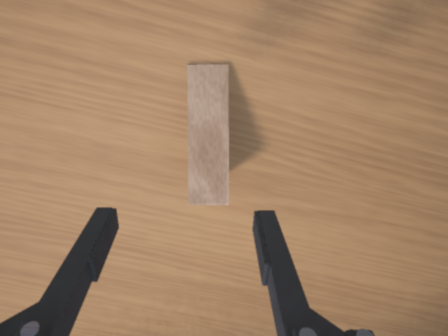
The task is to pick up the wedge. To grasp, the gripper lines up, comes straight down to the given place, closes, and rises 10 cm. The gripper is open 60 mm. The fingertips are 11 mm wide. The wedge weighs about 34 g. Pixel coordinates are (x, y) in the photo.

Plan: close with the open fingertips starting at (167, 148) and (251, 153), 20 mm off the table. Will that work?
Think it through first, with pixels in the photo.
Way in: clear.
The fingers overlap it by 11 mm from their tips.
Width at the pads: 28 mm
Once gripped, the pads press on it head-on.
Weight: about 34 g
Center of mass: (208, 147), 1 mm horizontally from the middle of where it's gripped
The pads can hold that.
Answer: Yes
